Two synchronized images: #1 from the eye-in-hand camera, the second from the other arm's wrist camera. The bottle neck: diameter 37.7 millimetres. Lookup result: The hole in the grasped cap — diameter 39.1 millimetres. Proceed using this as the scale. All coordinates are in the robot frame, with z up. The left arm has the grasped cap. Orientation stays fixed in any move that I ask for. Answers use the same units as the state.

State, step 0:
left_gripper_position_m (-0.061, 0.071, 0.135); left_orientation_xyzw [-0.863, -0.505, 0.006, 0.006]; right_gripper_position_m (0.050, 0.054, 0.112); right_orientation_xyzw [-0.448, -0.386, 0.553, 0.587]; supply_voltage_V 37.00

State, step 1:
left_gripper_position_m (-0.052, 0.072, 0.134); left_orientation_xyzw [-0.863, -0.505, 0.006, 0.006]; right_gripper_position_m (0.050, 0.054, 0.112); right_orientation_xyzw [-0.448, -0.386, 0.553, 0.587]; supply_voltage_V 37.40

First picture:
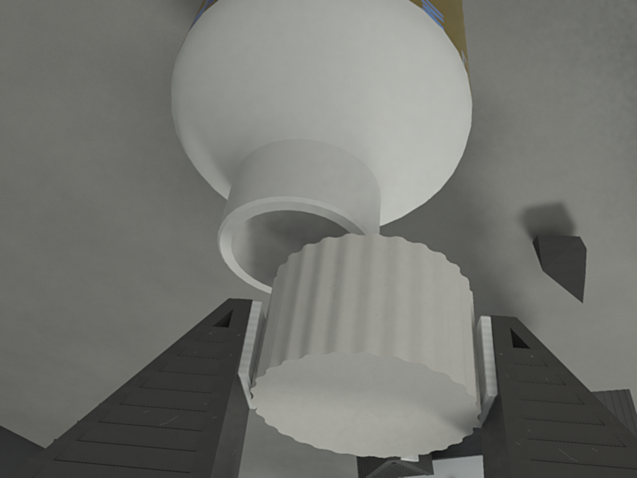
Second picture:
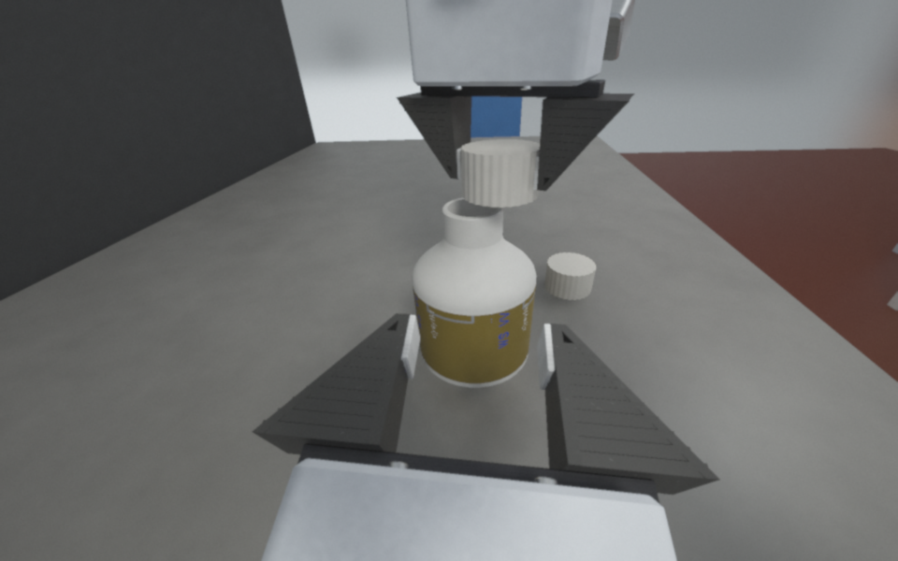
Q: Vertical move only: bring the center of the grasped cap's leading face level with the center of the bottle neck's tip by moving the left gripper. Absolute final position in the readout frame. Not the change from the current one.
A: (-0.052, 0.072, 0.123)

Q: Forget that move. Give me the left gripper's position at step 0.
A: (-0.061, 0.071, 0.135)
